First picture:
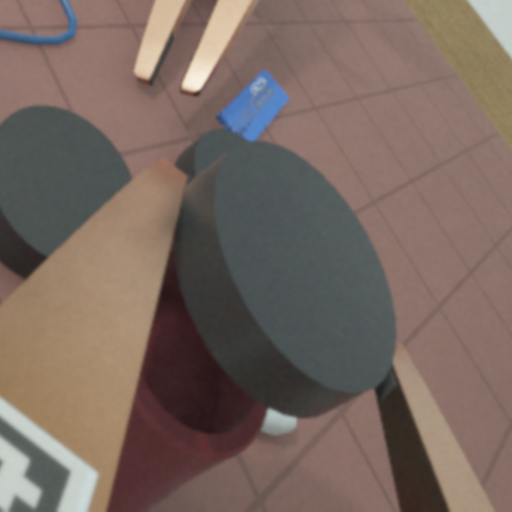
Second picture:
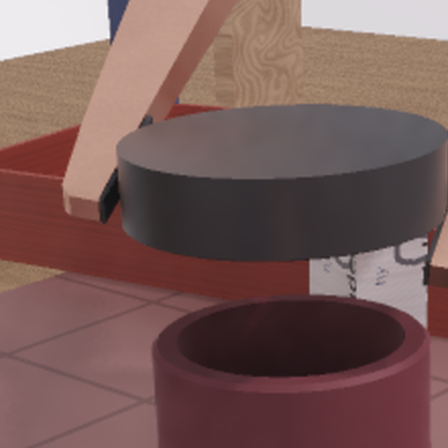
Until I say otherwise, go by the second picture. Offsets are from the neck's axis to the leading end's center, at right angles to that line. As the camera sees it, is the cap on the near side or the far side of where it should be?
the near side
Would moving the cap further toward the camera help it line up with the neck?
No
